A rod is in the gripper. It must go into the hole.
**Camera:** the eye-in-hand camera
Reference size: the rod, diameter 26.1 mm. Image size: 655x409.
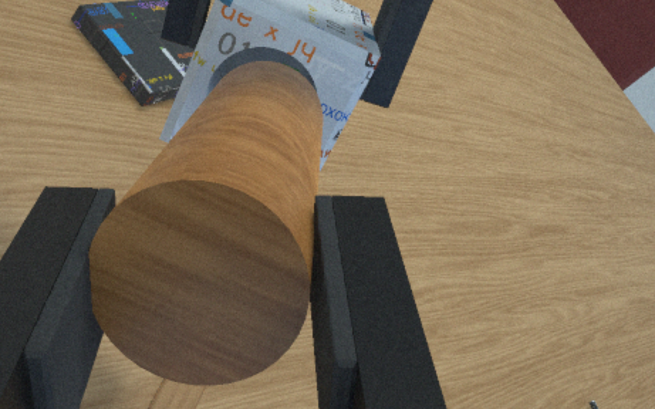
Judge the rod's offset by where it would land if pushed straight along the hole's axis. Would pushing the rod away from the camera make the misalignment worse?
No
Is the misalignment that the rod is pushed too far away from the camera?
No
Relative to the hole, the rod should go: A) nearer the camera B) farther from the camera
B
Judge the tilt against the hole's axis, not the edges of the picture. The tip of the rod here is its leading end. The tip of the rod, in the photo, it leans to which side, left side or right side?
right
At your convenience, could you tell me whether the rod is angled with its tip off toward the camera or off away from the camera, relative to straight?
Away
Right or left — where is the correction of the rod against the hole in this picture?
Left
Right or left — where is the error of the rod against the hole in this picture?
Right
